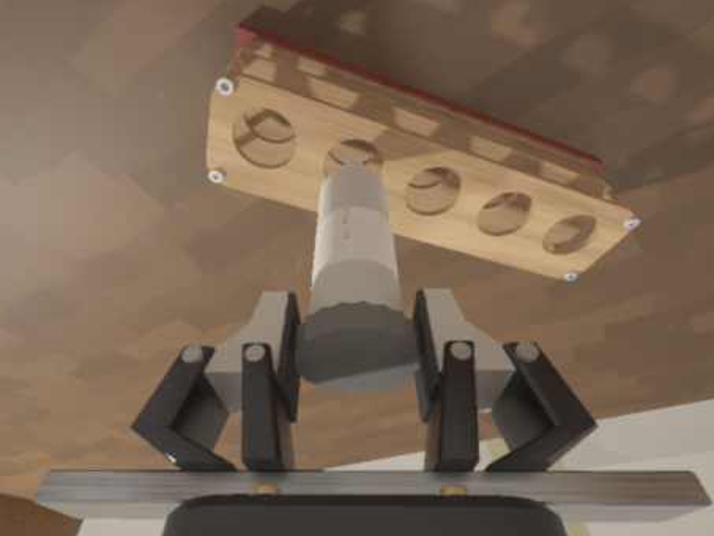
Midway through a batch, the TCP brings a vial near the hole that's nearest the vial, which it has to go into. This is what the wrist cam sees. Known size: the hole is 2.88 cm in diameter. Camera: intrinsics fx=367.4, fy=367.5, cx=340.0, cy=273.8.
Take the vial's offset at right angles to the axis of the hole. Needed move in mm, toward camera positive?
-3 mm
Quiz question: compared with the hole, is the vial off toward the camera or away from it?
Toward it
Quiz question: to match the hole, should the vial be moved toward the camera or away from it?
Away from it
